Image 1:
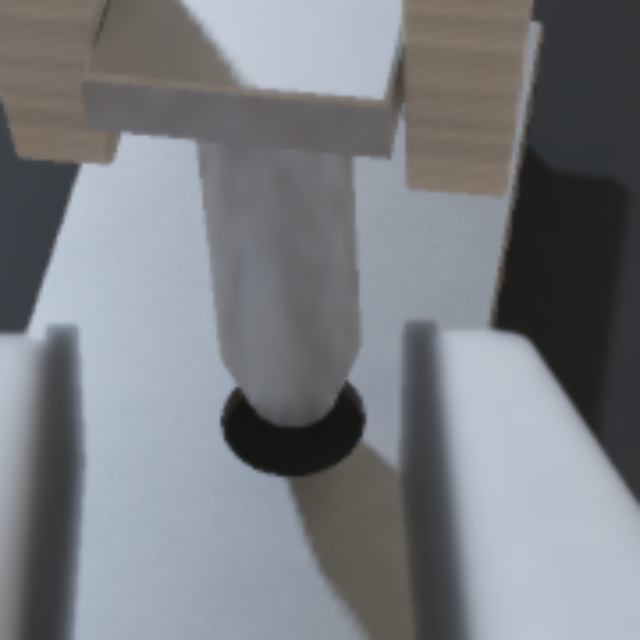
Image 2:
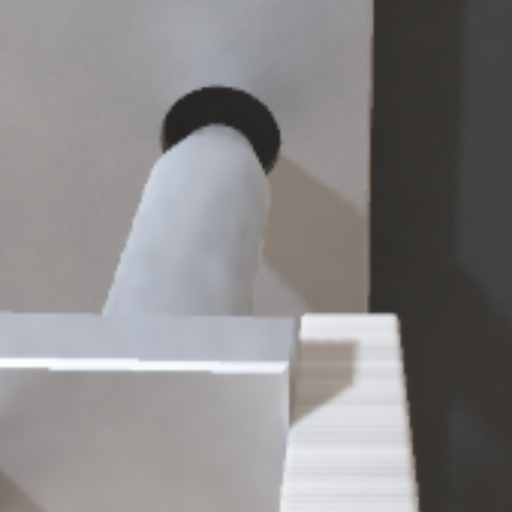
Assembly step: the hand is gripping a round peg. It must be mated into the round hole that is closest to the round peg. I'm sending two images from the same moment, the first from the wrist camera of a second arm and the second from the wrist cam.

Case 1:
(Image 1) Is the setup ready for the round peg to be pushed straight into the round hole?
Yes. It's lined up and straight, so guide it straight in.
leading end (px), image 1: (293, 393)
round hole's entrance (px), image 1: (293, 418)
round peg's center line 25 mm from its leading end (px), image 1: (281, 229)
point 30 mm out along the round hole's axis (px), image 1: (277, 223)
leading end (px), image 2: (218, 157)
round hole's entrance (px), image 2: (220, 140)
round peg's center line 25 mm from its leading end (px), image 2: (187, 275)
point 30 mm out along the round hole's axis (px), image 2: (184, 279)
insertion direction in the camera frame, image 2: [0.00, -0.34, 0.94]
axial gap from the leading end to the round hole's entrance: 4.2 mm
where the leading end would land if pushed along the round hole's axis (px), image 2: (222, 140)
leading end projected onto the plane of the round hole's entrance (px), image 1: (295, 419)
